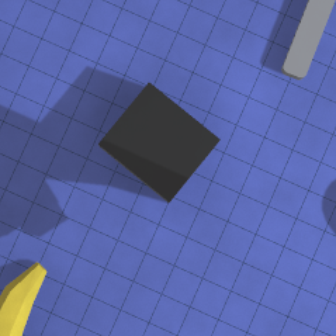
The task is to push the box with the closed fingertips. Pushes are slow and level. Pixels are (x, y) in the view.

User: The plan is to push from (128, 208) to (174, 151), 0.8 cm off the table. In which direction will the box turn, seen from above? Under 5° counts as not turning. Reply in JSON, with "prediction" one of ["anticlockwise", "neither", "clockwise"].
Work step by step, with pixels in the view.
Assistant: In the view, it goes mostly up.
The center of mass is at (159, 143).
The push's line passes right of the center of mass.
Pushing up, right of the center of mass, turns it counterclockwise.
Answer: {"prediction": "anticlockwise"}
